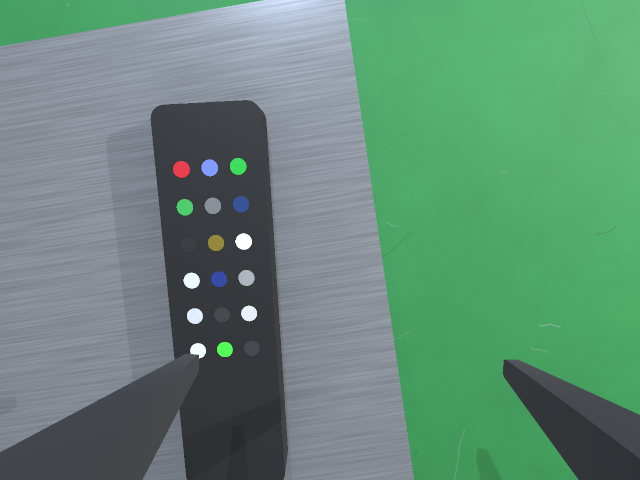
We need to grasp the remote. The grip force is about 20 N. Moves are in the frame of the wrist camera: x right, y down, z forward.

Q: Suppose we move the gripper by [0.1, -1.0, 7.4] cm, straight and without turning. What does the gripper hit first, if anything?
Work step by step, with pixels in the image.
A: Path of the gripper's tip: [350, 364] to [341, 302]
Height above the table: 6.9 cm to -0.5 cm
After 5.2 cm, a finger hits the remote at [230, 320].
Answer: The remote
